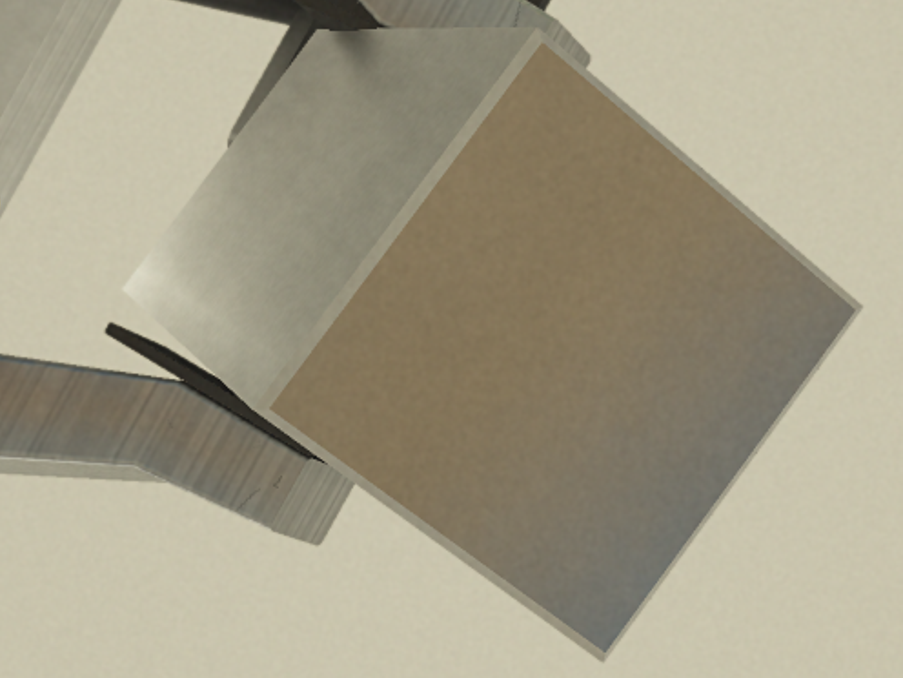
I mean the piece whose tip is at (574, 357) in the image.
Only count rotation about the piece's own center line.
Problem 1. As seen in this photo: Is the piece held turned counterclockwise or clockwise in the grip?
Clockwise
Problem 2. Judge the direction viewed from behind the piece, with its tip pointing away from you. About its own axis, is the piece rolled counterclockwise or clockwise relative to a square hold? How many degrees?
Counterclockwise, 8°
